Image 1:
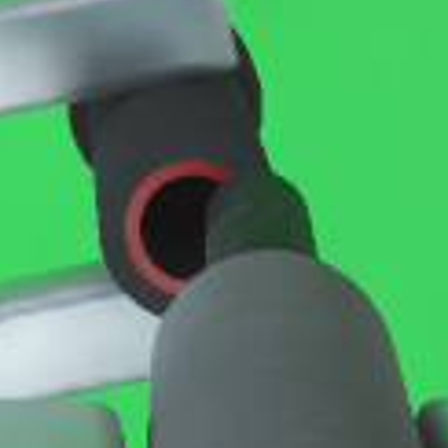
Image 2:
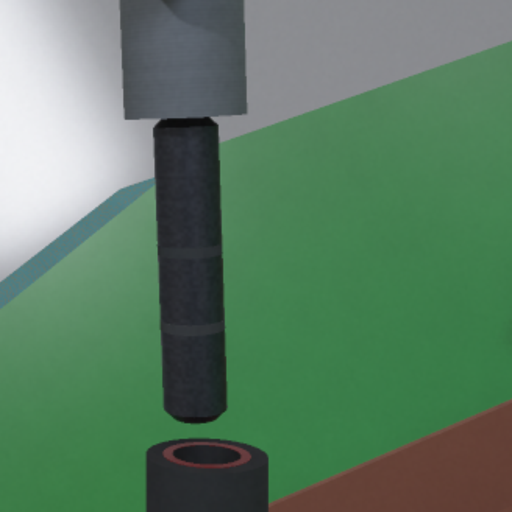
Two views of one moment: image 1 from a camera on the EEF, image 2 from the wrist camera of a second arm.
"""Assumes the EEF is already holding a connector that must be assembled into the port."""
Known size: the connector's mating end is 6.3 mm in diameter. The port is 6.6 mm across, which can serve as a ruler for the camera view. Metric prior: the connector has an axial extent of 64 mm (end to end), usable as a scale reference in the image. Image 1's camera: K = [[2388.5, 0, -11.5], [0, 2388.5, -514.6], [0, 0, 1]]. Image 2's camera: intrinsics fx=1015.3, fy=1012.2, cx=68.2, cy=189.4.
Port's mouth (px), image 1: (192,228)
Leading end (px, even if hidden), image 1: (257,219)
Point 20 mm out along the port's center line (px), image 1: (217,336)
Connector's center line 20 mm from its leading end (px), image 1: (267,315)
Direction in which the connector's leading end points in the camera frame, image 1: [0.08, 0.06, 0.99]
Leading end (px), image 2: (195,416)
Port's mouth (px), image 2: (206,454)
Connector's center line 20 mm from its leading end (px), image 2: (188,218)
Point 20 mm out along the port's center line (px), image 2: (207,247)
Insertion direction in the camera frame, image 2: [0.00, 1.00, 0.03]
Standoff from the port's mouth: 3 mm
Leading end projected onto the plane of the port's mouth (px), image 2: (195,443)
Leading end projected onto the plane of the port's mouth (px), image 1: (253,206)
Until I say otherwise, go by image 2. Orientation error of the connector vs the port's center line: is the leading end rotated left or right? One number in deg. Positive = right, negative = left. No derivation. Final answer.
2
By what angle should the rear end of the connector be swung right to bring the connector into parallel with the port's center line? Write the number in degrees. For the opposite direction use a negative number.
2
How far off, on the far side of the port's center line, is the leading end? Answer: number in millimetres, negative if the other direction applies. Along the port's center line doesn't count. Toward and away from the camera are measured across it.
4
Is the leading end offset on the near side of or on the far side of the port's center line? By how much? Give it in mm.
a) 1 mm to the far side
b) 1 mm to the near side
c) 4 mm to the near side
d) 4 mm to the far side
d
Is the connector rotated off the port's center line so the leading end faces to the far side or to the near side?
Far side
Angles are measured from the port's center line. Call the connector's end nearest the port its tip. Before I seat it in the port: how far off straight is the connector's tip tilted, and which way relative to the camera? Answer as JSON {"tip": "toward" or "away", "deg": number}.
{"tip": "away", "deg": 4}
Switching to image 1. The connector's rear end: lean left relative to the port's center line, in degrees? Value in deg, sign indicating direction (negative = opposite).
3
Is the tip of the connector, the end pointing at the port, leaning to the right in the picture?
Yes
